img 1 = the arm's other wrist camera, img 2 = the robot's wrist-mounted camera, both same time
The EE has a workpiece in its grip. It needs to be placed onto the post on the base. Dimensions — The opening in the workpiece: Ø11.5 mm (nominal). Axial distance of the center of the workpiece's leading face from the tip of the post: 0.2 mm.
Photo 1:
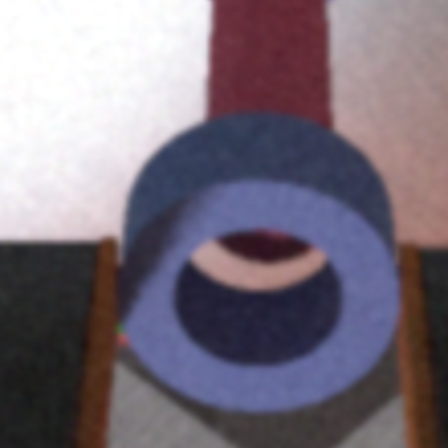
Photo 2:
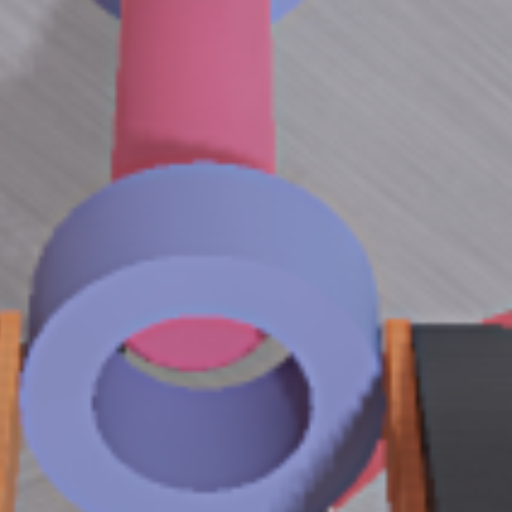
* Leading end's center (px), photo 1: (258, 223)
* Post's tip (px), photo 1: (268, 215)
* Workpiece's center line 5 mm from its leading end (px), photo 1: (258, 267)
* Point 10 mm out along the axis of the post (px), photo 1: (268, 307)
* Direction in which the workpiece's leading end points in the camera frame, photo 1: [0.02, -0.40, 0.92]
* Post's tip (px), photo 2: (191, 310)
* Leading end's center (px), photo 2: (203, 304)
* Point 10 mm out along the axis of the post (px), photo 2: (189, 432)
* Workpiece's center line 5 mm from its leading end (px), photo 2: (203, 363)
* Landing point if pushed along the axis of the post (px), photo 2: (203, 302)
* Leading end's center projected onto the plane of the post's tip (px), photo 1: (258, 221)

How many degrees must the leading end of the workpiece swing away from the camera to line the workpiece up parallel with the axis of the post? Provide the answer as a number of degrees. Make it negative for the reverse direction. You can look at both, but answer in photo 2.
0.0

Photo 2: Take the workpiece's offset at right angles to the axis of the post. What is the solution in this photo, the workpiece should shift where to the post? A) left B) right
A

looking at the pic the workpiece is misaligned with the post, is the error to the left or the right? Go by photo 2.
to the right

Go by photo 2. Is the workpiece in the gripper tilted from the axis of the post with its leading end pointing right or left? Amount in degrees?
Right, 0.1°

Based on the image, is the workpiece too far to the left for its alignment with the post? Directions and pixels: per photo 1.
Yes

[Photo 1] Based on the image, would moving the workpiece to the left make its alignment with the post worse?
Yes
